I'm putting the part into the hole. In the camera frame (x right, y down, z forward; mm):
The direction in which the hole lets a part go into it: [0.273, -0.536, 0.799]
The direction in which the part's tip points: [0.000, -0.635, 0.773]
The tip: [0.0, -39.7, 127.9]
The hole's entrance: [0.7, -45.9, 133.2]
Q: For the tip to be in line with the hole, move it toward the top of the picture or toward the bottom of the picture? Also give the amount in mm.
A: 2.2 mm up
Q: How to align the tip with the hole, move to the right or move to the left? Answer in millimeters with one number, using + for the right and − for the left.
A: -1.5
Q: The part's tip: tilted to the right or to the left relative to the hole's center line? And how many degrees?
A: 15.7° left
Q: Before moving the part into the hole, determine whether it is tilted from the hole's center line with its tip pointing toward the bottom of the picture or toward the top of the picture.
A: Up
